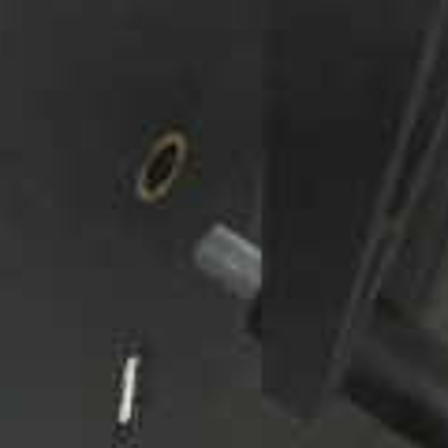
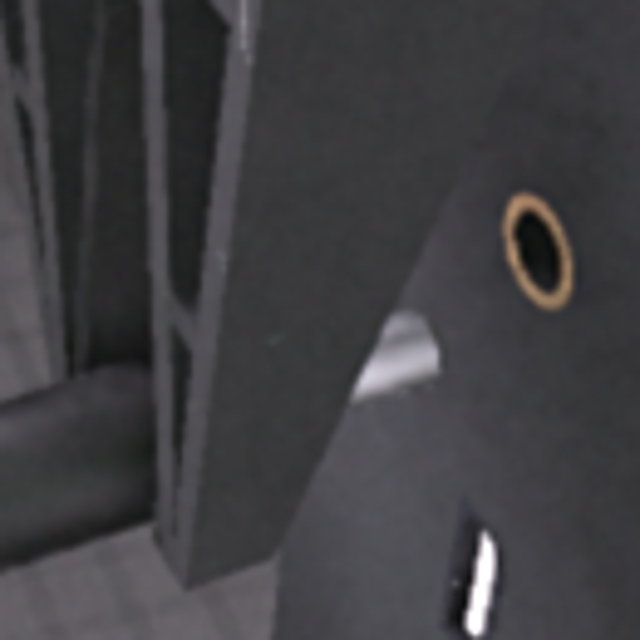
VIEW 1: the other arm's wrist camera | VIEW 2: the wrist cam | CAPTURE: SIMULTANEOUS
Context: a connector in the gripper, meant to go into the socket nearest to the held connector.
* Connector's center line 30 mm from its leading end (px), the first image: [417, 383]
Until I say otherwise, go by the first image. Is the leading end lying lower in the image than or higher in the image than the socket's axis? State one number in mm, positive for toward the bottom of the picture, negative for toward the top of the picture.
4.8
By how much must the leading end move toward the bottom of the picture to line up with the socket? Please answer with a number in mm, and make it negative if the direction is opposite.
-4.8
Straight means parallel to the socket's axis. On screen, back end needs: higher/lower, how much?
Higher, 2°
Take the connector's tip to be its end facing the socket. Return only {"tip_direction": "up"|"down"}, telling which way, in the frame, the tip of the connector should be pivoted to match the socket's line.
{"tip_direction": "down"}
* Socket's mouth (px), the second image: [538, 251]
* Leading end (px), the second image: [429, 344]
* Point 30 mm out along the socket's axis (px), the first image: [380, 295]
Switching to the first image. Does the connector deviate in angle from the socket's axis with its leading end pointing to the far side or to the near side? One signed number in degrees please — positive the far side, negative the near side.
1
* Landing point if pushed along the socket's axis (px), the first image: [152, 212]
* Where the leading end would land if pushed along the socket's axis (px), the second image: [521, 311]
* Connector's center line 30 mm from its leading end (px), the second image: [38, 475]
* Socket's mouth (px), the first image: [161, 167]
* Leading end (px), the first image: [203, 243]
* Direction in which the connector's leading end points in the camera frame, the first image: [-0.71, -0.58, 0.41]
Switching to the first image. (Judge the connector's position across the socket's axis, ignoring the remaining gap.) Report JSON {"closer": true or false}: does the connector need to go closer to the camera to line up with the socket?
{"closer": true}
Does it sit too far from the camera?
Yes.
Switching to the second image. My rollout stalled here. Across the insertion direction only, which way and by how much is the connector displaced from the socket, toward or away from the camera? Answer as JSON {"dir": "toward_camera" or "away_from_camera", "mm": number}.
{"dir": "away_from_camera", "mm": 5.2}
